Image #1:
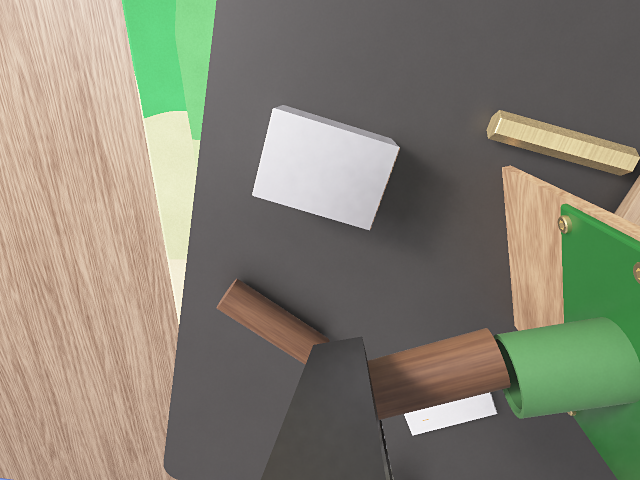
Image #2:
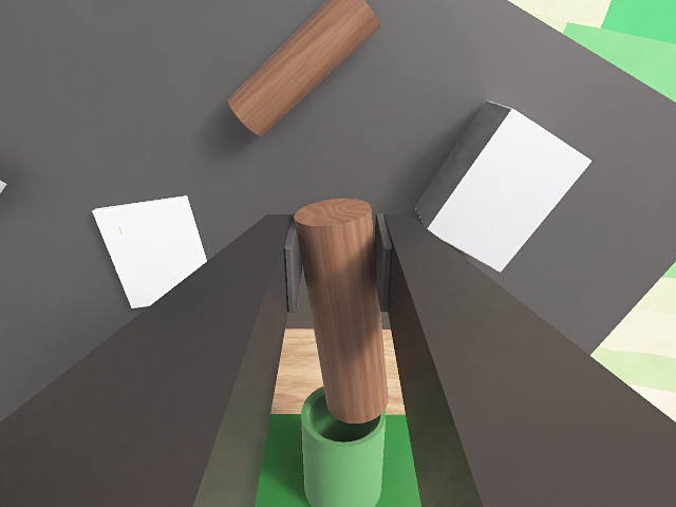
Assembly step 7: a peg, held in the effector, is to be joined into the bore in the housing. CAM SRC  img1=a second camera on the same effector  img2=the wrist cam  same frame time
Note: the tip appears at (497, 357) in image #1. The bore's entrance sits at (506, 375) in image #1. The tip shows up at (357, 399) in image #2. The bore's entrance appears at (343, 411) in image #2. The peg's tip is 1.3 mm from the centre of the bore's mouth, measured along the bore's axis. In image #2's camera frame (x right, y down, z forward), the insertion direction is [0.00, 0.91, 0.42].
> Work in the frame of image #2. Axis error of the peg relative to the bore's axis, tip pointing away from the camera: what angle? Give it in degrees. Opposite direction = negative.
1
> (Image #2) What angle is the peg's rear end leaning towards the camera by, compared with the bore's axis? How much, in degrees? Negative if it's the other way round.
1
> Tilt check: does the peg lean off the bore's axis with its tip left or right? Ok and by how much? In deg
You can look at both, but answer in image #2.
7° right
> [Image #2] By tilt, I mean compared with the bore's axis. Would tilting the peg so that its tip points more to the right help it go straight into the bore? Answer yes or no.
no
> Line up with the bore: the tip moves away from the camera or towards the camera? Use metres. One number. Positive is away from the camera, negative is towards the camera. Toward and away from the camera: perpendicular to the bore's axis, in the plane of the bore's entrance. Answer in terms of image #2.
-0.004
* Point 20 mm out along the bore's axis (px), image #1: (445, 384)
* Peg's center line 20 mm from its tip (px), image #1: (438, 372)
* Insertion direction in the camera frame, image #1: [0.97, -0.20, -0.12]
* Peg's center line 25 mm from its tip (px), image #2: (349, 335)
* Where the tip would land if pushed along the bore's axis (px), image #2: (357, 402)
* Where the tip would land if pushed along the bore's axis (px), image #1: (501, 356)
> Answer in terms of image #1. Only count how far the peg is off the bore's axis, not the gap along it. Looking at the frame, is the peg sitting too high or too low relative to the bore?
Too high
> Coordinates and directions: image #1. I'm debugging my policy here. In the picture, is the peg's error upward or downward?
Upward
